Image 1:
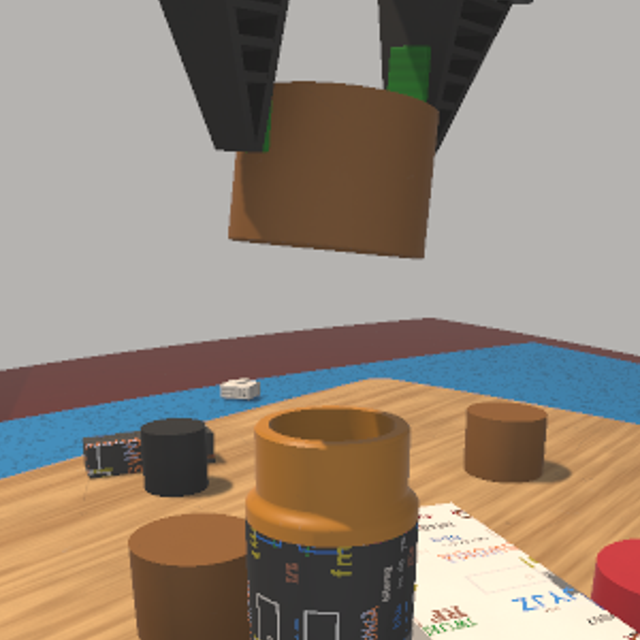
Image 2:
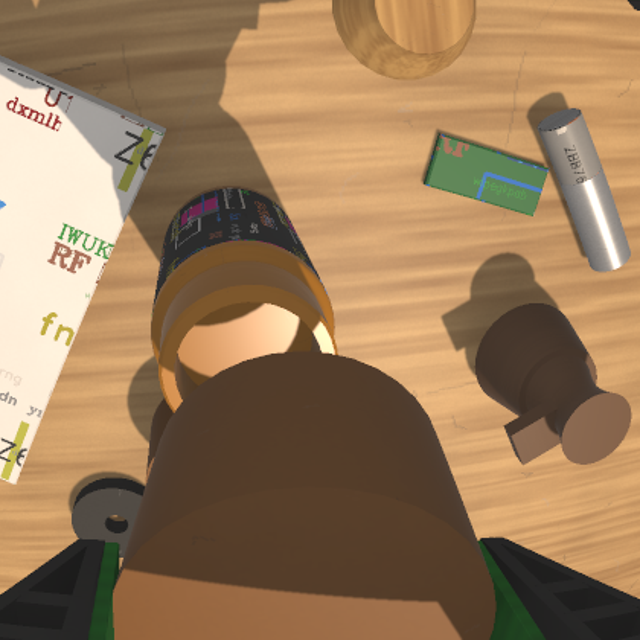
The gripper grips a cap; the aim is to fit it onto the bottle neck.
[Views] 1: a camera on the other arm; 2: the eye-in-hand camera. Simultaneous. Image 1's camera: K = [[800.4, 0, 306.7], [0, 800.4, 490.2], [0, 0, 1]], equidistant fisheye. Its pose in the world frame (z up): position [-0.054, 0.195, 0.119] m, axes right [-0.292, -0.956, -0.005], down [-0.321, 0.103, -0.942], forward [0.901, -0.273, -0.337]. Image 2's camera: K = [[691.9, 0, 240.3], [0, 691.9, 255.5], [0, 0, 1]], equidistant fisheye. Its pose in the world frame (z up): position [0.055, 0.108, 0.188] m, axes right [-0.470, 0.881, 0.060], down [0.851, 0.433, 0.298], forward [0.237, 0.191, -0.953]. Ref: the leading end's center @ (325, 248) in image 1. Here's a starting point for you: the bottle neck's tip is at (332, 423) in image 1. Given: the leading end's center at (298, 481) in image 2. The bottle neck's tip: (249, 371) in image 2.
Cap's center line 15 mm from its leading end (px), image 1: (333, 174)
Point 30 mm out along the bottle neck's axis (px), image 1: (332, 282)
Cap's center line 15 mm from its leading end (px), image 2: (301, 551)
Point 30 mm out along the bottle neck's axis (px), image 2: (264, 464)
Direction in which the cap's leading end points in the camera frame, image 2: [0.05, -0.27, 0.96]
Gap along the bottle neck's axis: 37 mm
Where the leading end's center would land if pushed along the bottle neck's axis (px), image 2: (271, 361)
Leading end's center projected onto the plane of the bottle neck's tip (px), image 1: (325, 428)
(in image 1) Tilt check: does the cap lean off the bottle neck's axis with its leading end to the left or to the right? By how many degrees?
6 degrees left
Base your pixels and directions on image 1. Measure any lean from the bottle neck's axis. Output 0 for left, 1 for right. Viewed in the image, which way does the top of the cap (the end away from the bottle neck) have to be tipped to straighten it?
0
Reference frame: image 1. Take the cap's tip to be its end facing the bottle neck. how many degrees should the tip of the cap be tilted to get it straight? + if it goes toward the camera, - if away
-4°
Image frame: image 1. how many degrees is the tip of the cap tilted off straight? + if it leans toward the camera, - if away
+4°
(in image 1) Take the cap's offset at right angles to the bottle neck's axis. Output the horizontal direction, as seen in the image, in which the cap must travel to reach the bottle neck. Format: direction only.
right
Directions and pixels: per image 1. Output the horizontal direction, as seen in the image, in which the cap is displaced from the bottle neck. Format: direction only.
left
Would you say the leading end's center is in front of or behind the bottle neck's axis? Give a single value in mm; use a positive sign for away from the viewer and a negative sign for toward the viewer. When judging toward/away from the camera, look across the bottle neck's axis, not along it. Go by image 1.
-4
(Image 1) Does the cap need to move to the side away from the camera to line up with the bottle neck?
Yes
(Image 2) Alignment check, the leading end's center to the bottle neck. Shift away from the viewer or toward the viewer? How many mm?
1 mm away
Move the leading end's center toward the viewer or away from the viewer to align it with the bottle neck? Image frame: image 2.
Away
